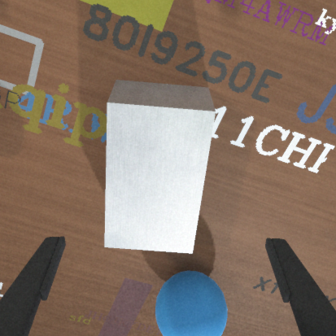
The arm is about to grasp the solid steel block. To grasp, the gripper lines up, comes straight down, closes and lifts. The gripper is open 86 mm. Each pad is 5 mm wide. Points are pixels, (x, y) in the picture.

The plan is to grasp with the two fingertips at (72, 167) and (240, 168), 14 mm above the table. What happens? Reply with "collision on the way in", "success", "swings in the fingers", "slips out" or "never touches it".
success
